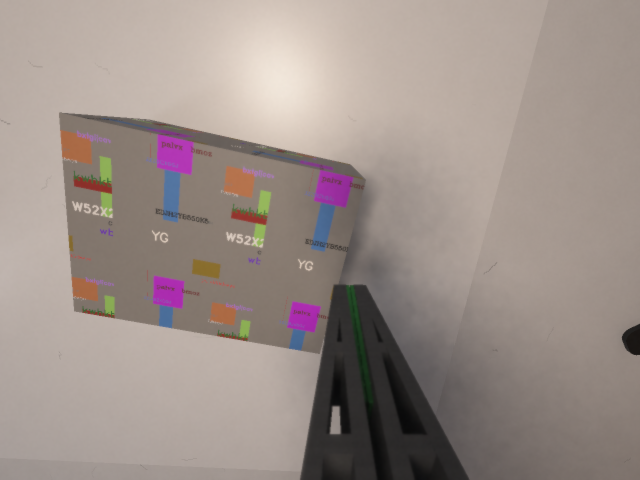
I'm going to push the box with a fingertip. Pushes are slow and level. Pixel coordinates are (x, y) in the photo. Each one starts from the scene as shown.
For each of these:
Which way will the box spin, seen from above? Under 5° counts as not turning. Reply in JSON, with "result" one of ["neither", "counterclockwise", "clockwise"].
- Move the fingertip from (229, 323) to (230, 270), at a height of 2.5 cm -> {"result": "neither"}
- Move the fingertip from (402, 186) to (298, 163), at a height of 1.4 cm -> {"result": "counterclockwise"}
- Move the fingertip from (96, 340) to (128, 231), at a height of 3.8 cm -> {"result": "clockwise"}
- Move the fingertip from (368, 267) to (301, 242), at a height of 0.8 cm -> {"result": "neither"}
